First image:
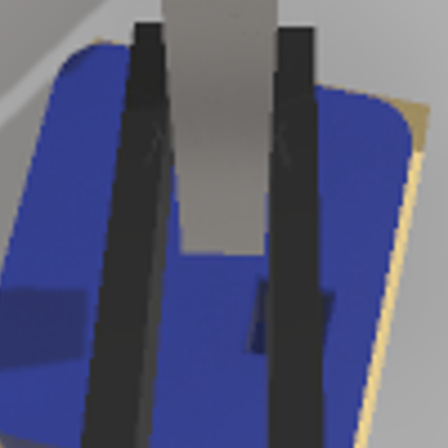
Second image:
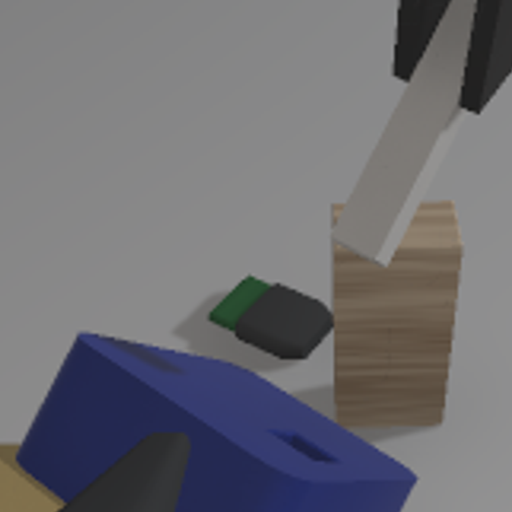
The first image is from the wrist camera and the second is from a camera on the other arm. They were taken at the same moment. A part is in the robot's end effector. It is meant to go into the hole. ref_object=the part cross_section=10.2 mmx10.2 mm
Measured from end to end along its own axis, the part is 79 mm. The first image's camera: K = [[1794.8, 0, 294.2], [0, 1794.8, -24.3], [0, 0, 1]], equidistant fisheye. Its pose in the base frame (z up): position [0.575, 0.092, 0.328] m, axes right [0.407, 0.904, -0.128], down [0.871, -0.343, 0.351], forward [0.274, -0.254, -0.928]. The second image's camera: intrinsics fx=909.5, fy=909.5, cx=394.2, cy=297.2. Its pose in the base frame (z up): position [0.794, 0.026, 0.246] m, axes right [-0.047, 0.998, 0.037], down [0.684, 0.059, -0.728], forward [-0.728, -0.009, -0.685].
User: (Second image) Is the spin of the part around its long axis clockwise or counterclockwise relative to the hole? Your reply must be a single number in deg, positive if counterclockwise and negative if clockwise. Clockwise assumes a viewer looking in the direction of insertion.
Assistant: 11
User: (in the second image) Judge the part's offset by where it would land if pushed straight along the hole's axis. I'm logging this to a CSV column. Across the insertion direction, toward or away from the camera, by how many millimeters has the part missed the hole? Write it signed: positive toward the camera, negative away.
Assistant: -5.8
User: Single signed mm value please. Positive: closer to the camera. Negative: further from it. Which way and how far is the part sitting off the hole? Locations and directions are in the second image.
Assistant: -5.8
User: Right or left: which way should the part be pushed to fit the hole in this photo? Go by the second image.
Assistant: It should be pushed to the right.
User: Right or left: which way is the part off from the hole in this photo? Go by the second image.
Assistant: It's off to the left.
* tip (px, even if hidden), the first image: (224, 217)
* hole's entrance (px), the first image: (288, 321)
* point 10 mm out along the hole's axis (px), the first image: (290, 302)
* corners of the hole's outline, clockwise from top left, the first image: (258, 278), (332, 293), (317, 364), (242, 349)
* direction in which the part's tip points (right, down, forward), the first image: [-0.03, 0.44, 0.90]
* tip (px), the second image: (357, 254)
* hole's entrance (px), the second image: (304, 445)
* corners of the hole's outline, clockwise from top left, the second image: (268, 430), (295, 432), (339, 460), (313, 460)
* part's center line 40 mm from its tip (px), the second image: (452, 70)
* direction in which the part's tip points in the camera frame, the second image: [-0.46, 0.89, 0.01]
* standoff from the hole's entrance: 36.7 mm
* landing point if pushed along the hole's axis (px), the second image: (270, 421)
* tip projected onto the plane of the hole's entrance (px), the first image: (225, 296)
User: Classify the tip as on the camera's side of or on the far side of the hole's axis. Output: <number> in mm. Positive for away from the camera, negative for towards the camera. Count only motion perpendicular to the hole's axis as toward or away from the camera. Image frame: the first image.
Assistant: 3.2
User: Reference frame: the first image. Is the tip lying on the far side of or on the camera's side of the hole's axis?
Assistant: far side
